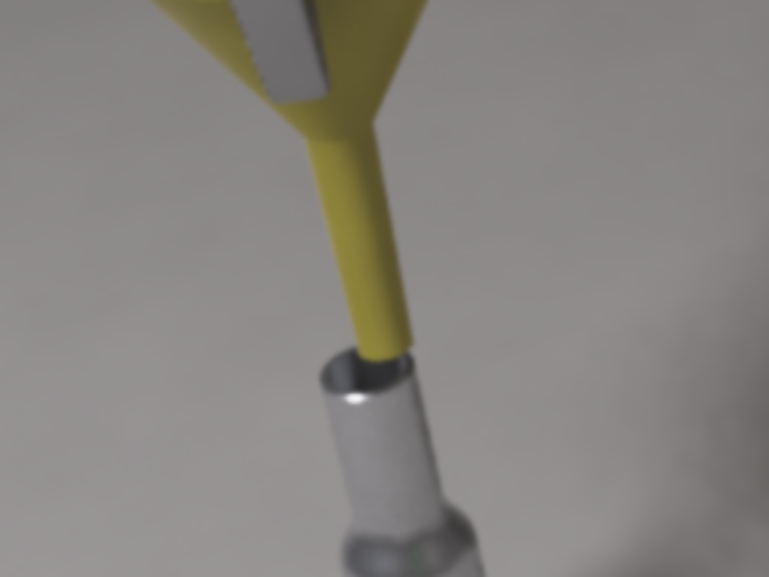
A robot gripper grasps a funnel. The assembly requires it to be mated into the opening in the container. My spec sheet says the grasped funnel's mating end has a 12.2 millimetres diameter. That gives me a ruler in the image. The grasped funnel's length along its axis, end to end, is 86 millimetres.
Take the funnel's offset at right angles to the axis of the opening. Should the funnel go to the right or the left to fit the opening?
It should go to the left.
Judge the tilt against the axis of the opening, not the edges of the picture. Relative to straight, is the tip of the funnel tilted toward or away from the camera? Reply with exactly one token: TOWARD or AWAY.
TOWARD
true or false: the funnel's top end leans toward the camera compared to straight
false
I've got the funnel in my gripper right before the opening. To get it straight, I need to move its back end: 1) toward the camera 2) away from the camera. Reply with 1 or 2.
1
